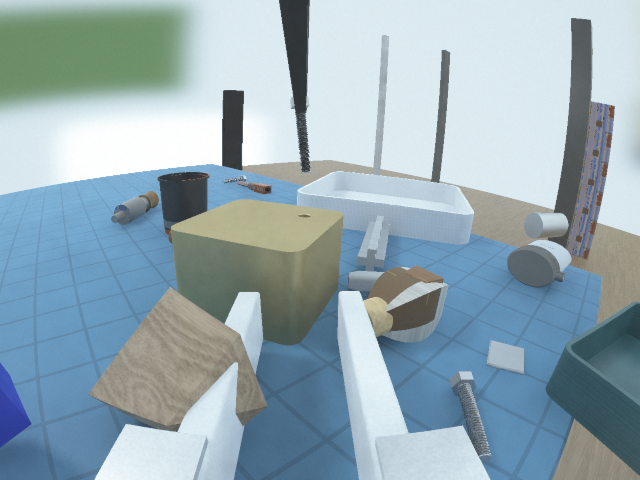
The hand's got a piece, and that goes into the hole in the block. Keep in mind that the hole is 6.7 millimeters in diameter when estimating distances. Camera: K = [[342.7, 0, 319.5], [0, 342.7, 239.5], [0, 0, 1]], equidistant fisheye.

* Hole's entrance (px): (304, 215)
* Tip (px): (306, 172)
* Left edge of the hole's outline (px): (298, 215)
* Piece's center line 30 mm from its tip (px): (300, 117)
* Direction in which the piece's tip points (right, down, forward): [0.09, 0.98, 0.18]
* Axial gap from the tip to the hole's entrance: 23.4 mm
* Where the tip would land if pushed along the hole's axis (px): (304, 214)

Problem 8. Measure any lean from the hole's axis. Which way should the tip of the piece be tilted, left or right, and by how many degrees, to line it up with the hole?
Left, 8 degrees

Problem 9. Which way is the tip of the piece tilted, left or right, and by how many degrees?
Right, 8 degrees

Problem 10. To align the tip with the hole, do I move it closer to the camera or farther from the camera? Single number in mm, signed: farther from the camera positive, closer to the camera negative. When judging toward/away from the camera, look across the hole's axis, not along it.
-1.0

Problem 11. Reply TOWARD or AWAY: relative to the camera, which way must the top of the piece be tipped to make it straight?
TOWARD

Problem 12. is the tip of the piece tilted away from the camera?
no
